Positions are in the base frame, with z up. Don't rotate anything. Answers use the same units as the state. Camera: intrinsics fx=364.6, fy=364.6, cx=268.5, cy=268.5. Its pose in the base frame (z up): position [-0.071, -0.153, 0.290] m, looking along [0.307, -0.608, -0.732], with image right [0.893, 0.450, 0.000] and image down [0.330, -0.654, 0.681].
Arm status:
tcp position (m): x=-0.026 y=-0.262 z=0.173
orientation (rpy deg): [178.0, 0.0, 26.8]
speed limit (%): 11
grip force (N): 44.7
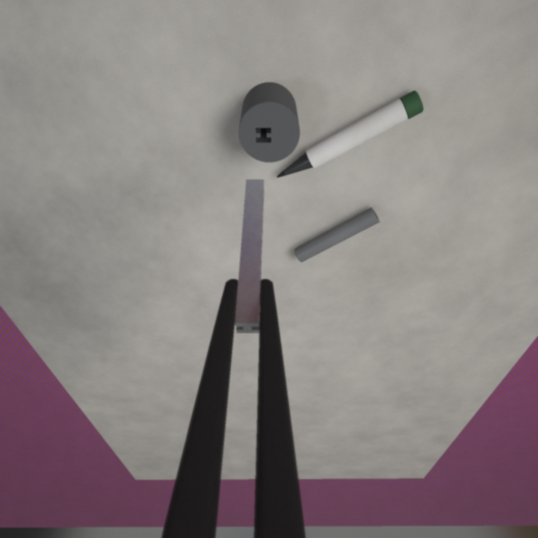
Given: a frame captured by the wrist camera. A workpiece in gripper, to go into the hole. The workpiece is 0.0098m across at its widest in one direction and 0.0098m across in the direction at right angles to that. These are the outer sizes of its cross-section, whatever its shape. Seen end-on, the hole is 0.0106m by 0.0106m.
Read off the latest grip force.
44.7 N
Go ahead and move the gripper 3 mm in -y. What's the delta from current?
x=0.000 y=-0.003 z=0.000
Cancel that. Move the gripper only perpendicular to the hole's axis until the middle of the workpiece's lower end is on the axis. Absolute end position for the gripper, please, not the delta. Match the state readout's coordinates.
x=-0.023 y=-0.260 z=0.173
